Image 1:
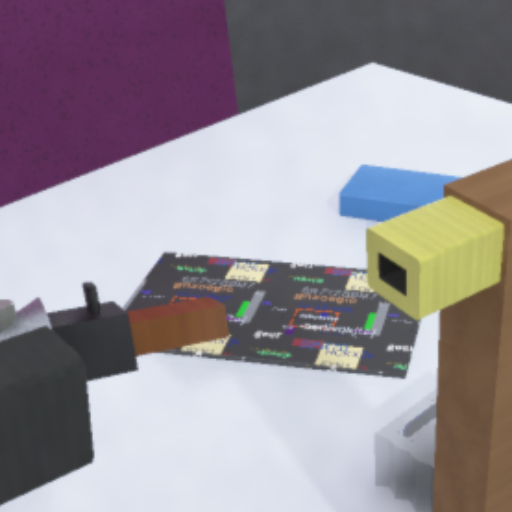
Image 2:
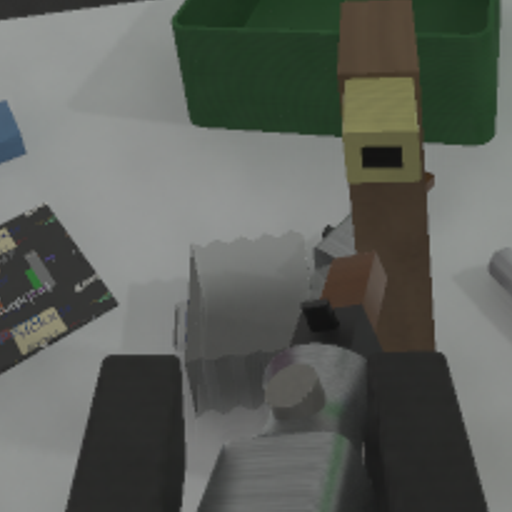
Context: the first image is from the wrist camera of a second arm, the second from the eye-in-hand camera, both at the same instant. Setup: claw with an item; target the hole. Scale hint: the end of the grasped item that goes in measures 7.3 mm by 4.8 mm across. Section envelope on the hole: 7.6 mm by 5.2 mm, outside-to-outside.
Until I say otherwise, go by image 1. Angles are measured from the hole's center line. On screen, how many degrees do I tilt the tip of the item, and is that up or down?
11°, up
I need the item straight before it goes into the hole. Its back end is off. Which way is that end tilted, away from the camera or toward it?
Away from the camera.
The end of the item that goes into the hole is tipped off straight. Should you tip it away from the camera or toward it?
away
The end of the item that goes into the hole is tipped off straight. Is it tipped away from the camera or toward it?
toward
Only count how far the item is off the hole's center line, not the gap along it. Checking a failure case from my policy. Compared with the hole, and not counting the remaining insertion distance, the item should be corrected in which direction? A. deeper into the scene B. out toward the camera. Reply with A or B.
B
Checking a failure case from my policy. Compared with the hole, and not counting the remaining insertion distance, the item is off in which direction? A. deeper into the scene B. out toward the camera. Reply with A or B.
A
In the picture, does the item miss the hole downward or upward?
It misses upward in the picture.
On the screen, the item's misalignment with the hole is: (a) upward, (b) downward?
(a) upward
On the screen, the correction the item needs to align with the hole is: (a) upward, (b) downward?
(b) downward
